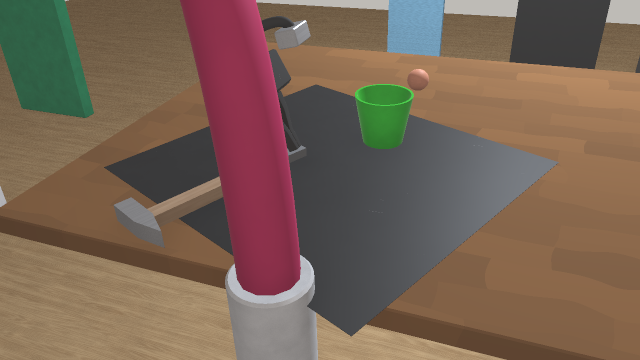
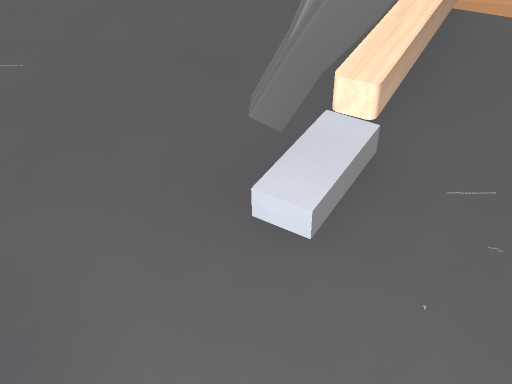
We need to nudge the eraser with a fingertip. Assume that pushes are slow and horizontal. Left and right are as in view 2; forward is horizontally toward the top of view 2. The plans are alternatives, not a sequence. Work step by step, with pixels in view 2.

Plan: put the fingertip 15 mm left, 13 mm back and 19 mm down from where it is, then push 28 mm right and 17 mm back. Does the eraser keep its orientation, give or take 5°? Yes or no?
Center of mass: (319, 168)
Path: (226, 175) to (303, 204)
Looking along the push, its line passes 21 mm right of the center of mass.
Pushing on the right turns it counterclockwise.
Answer: No

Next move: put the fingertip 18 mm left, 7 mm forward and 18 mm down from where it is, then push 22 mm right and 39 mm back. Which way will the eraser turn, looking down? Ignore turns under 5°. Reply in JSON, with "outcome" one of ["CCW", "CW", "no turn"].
Center of mass: (319, 168)
Path: (222, 144) to (280, 208)
Looking along the push, its line passes 24 mm right of the center of mass.
Pushing on the right turns it counterclockwise.
Answer: {"outcome": "CCW"}

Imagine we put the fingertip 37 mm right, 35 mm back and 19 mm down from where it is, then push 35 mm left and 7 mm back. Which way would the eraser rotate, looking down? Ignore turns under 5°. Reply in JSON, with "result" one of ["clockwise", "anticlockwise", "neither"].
Center of mass: (319, 168)
Path: (376, 214) to (273, 230)
Looking along the push, its line passes 29 mm left of the center of mass.
Pushing on the left turns it clockwise.
Answer: {"result": "clockwise"}
